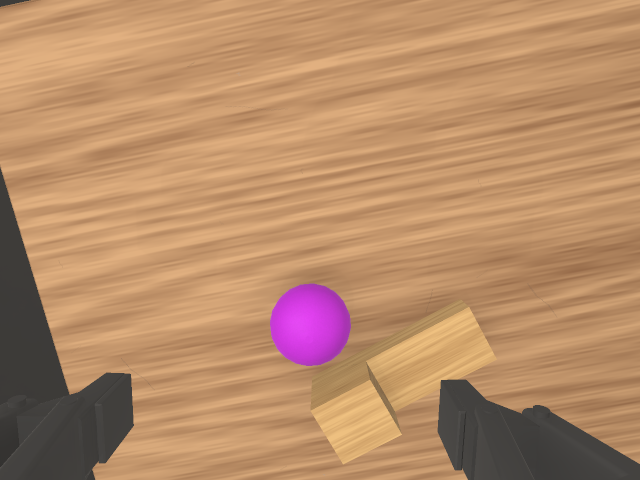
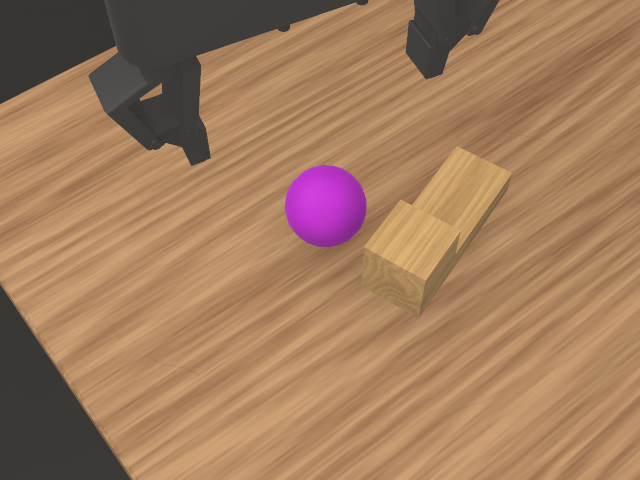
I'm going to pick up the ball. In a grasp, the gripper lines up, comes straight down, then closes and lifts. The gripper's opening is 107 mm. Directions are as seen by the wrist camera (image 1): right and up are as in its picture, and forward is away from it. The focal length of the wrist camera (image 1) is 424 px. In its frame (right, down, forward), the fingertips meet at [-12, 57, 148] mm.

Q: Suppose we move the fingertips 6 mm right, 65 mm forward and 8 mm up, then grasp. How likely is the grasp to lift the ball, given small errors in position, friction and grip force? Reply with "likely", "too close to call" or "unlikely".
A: unlikely

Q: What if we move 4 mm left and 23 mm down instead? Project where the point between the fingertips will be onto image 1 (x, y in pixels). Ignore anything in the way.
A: [274, 466]

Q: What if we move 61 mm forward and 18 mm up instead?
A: [295, 319]

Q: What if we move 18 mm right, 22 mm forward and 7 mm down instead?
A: [334, 397]

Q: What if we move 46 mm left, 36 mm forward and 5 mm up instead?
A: [187, 360]

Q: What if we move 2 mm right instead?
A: [290, 402]

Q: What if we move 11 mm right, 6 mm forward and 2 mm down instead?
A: [317, 402]

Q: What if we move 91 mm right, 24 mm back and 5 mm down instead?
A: [589, 453]

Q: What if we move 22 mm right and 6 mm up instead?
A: [348, 386]
